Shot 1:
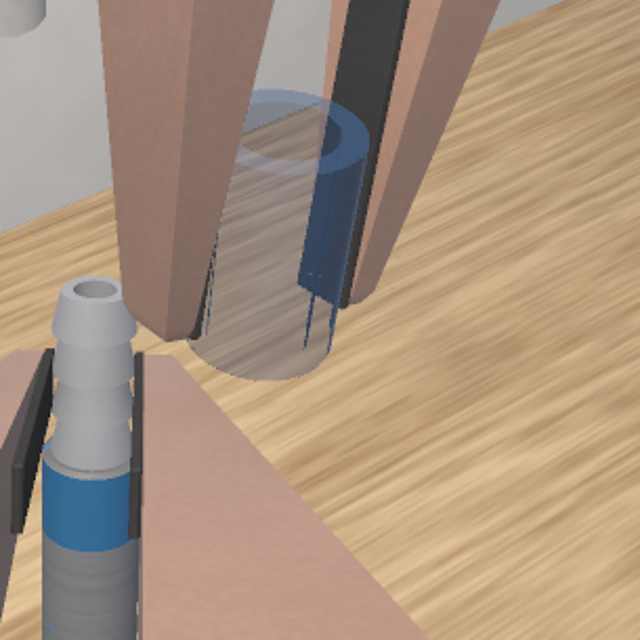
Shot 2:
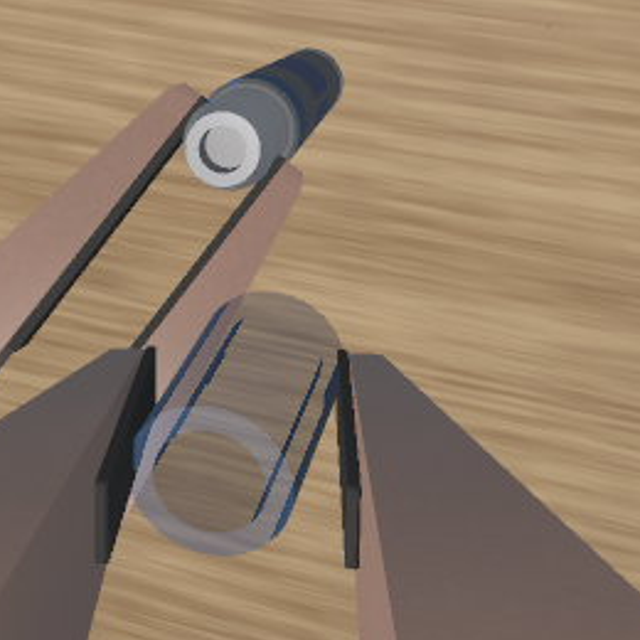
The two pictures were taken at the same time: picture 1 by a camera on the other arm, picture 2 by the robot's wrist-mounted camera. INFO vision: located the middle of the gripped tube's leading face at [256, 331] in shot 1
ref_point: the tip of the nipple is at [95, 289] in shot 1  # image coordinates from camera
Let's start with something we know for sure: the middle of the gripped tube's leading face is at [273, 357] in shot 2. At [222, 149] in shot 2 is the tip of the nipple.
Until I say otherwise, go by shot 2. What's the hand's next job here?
Tilt the gripped tube's tail end 8° to the right and 12° toward the top of the picture, pivoting on its leading end. Move the gripped tube 5.8 mm to the left and 23.1 mm toward the top of the picture. Then guide it straight on.
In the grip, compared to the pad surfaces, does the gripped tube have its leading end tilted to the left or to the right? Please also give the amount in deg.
12° right
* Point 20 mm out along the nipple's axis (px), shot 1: [97, 134]
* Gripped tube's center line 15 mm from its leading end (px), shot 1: [272, 221]
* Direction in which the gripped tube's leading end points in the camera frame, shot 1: [-0.04, 0.82, 0.57]
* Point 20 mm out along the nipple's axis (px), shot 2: [193, 172]
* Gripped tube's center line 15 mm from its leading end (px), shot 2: [239, 424]
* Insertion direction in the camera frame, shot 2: [0.08, -0.14, 0.99]
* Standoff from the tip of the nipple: 2.1 mm
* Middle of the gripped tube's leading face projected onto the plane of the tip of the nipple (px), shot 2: [275, 352]
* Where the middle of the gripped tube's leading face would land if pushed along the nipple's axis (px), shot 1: [255, 349]
